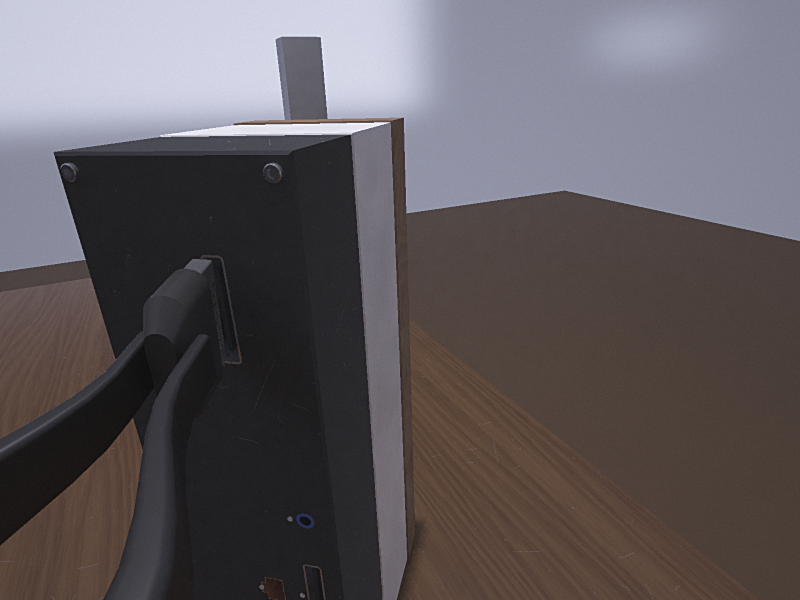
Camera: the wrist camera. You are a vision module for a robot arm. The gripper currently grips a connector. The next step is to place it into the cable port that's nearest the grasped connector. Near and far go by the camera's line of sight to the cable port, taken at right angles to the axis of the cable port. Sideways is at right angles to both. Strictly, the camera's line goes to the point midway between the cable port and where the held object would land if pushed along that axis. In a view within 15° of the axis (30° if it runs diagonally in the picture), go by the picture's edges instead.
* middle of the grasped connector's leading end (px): (210, 312)
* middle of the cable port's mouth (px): (221, 312)
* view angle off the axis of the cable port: 41°
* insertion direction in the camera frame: [0.22, -0.39, 0.89]
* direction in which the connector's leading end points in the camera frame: [0.02, -0.50, 0.86]
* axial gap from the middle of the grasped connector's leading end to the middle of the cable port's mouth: 5.6 mm
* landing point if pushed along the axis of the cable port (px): (220, 304)
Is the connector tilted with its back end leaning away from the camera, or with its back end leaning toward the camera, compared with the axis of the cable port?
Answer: toward
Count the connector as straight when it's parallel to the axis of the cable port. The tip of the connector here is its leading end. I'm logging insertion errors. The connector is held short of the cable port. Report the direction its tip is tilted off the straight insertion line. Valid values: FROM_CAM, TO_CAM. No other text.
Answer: FROM_CAM
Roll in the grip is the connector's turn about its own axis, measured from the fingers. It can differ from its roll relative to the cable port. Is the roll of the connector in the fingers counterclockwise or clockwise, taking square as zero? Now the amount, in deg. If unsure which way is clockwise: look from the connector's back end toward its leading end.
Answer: clockwise, 1°
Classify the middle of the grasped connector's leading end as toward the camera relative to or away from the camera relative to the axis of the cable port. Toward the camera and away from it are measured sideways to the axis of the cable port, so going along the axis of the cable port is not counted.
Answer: toward
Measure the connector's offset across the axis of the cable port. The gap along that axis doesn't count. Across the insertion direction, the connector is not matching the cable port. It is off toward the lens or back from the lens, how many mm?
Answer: Toward the lens, 1.5 mm.
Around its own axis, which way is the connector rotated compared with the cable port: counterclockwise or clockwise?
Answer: clockwise
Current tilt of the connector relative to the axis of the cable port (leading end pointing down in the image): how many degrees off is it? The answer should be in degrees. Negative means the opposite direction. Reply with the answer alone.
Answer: -12
